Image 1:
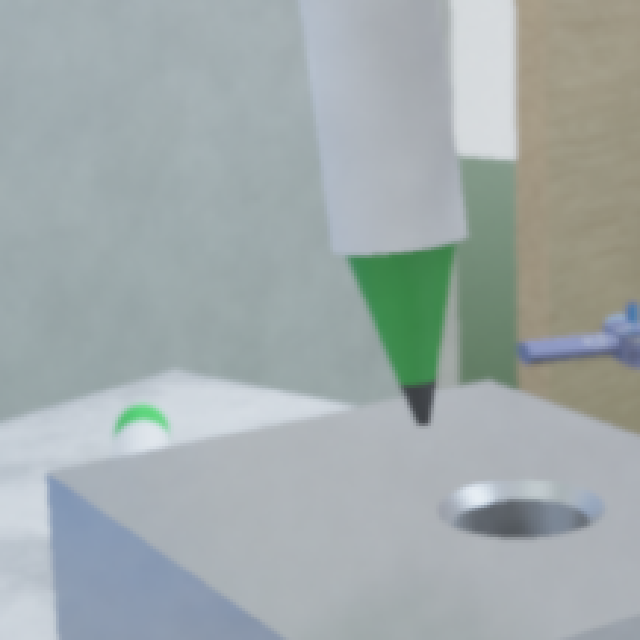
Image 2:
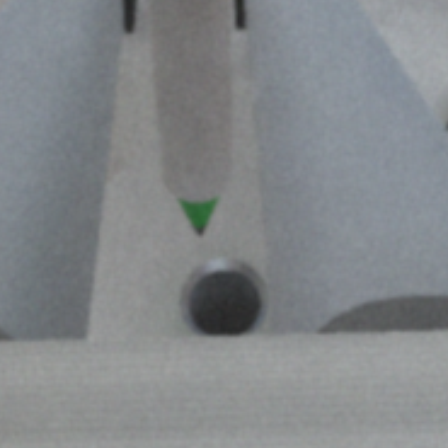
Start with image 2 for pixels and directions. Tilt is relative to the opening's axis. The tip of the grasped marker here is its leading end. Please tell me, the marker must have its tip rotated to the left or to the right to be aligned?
To the right.

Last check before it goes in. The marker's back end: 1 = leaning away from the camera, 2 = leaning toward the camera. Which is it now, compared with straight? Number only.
1

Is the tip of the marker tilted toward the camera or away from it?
toward

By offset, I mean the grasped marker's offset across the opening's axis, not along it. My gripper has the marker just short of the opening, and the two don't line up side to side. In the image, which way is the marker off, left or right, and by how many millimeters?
Left, 3.2 mm

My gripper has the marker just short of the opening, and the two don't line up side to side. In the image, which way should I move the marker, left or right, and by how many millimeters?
Right, 3.2 mm

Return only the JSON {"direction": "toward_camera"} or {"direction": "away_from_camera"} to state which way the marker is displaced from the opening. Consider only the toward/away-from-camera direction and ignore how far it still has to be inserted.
{"direction": "away_from_camera"}

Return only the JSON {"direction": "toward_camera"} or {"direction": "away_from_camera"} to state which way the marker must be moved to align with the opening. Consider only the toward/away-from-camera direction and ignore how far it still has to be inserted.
{"direction": "toward_camera"}

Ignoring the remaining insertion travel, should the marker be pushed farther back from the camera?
No.
